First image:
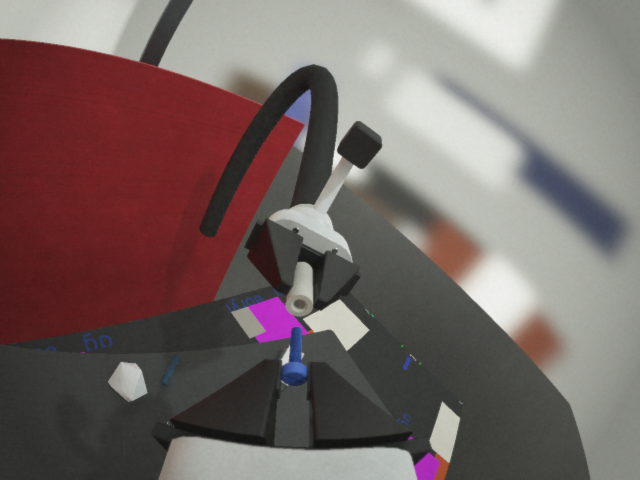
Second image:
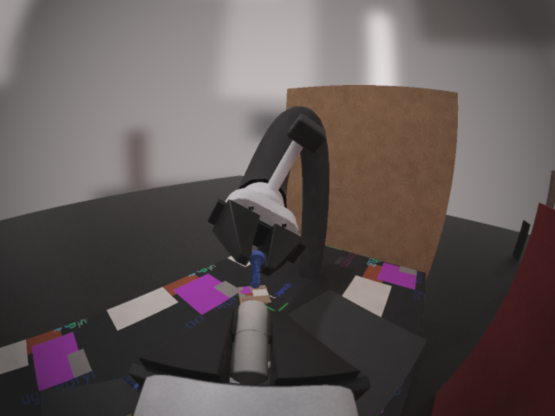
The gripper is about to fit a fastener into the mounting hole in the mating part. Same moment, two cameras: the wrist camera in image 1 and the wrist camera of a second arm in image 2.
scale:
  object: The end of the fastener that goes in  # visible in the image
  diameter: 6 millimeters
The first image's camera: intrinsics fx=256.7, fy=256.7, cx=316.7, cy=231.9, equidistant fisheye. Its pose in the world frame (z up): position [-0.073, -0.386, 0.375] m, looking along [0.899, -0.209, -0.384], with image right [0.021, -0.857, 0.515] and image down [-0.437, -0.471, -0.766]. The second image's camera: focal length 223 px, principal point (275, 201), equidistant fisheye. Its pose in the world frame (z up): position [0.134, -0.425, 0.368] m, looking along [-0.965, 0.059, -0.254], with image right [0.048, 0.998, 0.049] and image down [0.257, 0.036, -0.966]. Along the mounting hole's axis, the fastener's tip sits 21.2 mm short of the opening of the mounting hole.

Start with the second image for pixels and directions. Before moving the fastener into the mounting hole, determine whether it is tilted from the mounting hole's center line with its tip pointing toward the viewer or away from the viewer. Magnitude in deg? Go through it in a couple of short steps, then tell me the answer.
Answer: Tip at (255, 285)
30 mm back along its center line: (257, 258)
If it were straight, that would be at (257, 258)
The difference has a component of 0.0 px away from the viewer
At about 1.08 px/mm, that's 0.0 / 1.08 = 0.0 mm
Its rear end leans asin(0.0 / 30) = 0° that way
=> 0°
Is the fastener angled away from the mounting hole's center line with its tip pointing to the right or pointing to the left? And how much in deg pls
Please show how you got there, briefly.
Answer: Tip at (255, 285)
30 mm back along its center line: (257, 258)
If it were straight, that would be at (257, 258)
The difference has a component of 0.0 px to the right
At about 1.35 px/mm, that's 0.0 / 1.35 = 0.0 mm
Its rear end leans asin(0.0 / 30) = 0° that way
=> 0°
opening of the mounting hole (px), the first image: (299, 305)
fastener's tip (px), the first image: (296, 330)
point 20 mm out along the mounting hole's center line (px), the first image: (297, 328)
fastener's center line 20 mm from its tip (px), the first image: (295, 358)
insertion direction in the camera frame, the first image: [-0.02, -0.35, 0.94]
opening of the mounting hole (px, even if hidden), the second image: (253, 309)
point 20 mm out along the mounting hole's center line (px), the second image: (254, 286)
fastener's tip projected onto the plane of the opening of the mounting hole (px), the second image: (253, 310)
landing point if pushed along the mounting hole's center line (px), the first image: (298, 306)
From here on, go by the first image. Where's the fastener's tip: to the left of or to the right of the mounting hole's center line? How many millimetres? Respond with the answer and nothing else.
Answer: 0.4 mm left
